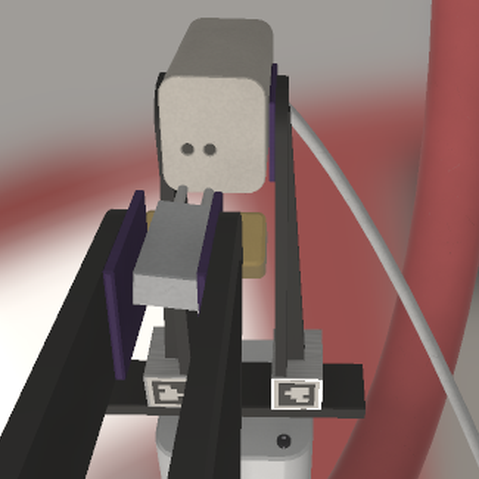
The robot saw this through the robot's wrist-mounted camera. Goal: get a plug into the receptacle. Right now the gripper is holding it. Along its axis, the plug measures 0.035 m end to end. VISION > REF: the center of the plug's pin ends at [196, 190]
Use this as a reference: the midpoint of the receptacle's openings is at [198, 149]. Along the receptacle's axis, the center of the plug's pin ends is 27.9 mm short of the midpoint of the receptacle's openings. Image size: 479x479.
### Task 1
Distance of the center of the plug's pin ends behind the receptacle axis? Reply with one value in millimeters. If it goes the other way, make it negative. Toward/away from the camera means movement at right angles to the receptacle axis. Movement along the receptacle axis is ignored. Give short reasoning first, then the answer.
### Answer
Tip at [196, 190], receptacle at [198, 149]
Gap along the axis ≈ 27.9 mm
Pushed straight in, it lands at [210, 135]
Its miss has a component of 17.0 px toward the viewer
Scale that way ≈ 4.0 px/mm
Offset = 17.0 / 4.0 = 4.2 mm
So: -4.2
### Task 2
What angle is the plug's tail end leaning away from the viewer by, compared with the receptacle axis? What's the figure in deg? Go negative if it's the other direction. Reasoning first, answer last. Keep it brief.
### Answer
If it were straight, the plug would be seen about 28° from end-on
It's seen about 28° from end-on
Its tail end leans 28 - 28 = 0°
So: 0
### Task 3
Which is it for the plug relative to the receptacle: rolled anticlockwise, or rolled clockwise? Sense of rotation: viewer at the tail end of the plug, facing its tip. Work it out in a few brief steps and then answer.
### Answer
Across its tip, its midline runs from [178, 188] to [213, 192]
Matched to the receptacle, that would run from [178, 190] to [213, 191]
So it's rolled about 6° clockwise
So: clockwise
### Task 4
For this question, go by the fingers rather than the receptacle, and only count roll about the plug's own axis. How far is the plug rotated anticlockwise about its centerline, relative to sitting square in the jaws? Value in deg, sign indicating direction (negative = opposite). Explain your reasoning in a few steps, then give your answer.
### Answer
Across its tip, its midline runs from [178, 188] to [213, 192]
Square in the fingers, that would run from [178, 190] to [213, 191]
So it's rolled about 6° clockwise
So: -6
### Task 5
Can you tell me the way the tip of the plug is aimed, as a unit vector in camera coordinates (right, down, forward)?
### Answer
[-0.01, -0.47, 0.88]
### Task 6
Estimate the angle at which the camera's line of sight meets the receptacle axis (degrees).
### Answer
25
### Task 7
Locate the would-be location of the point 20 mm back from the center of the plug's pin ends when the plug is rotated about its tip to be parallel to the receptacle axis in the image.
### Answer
[181, 243]
